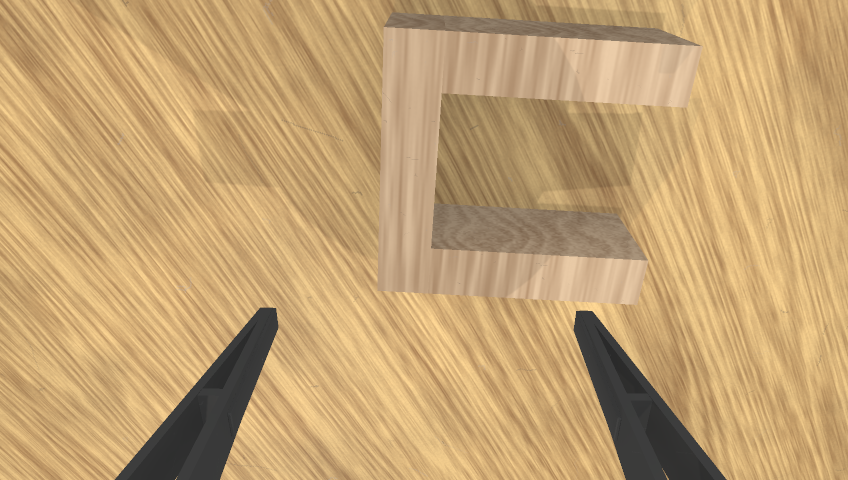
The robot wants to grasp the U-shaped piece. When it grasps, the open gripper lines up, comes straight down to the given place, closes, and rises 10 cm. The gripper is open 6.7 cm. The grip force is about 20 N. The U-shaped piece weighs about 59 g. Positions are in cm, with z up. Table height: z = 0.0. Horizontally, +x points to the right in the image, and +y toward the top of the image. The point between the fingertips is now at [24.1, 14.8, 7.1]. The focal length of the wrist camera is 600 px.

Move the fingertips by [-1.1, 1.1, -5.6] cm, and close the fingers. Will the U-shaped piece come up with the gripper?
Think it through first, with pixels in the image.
Open fingertips: [279, 182] and [501, 183]
Their height above the table: 1.5 cm
Way in: clear.
The fingers overlap it by 1.8 cm from their tips.
Width at the pads: 1.5 cm
Once gripped, the pads press on it about 5° from head-on.
Weight: about 59 g
Center of mass: [492, 159], 2.6 cm horizontally from the middle of where it's gripped
The pads can hold that.
Answer: Yes

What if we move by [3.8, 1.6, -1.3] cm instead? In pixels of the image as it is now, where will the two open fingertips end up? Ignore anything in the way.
[444, 229] and [735, 231]

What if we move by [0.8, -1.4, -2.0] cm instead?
[329, 320] and [582, 323]

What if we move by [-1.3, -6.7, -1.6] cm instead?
[269, 474] and [493, 477]
